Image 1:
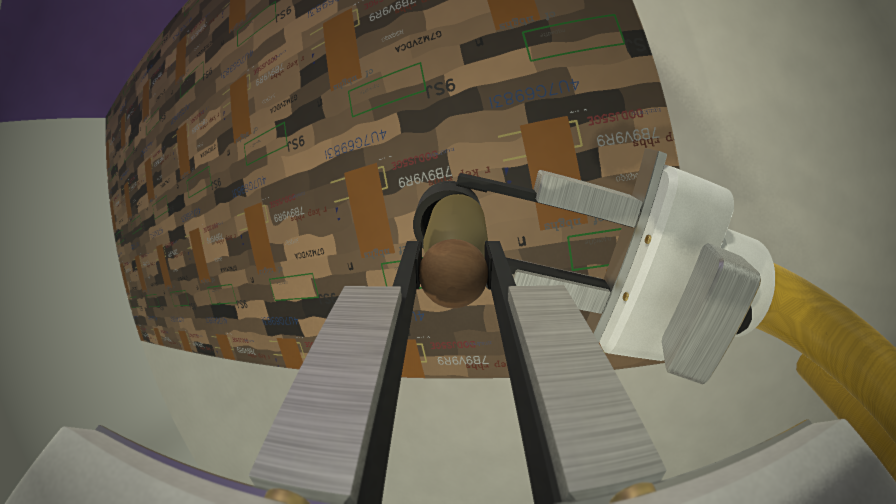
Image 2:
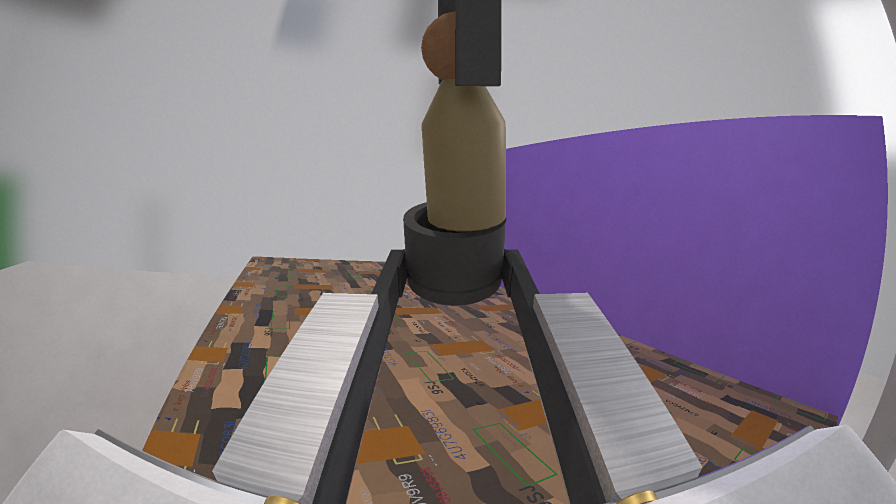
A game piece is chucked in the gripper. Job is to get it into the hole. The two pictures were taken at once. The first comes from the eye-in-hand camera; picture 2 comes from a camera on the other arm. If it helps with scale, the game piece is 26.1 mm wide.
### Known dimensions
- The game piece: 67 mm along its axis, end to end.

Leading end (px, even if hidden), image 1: (457, 220)
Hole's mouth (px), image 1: (449, 225)
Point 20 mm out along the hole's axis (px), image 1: (449, 240)
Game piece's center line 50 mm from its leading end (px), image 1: (454, 266)
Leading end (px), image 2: (466, 217)
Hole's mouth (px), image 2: (454, 215)
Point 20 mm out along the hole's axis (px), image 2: (454, 158)
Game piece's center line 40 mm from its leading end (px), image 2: (462, 95)
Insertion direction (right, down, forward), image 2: [0.00, 0.89, 0.45]
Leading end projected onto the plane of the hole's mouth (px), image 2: (466, 219)
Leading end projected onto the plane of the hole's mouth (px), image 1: (457, 219)
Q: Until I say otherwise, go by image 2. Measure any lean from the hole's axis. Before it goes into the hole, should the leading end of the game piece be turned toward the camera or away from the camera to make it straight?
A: away
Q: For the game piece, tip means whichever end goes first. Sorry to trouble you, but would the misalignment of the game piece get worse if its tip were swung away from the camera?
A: No
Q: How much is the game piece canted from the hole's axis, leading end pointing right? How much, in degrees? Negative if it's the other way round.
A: 3
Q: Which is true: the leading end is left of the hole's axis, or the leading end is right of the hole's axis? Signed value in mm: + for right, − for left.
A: 4.1
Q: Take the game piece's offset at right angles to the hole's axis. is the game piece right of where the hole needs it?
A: yes
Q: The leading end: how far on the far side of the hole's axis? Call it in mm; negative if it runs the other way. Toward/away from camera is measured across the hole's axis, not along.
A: -3.4
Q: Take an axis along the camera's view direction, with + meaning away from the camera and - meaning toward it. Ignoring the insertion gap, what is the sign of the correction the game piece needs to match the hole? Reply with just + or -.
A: +
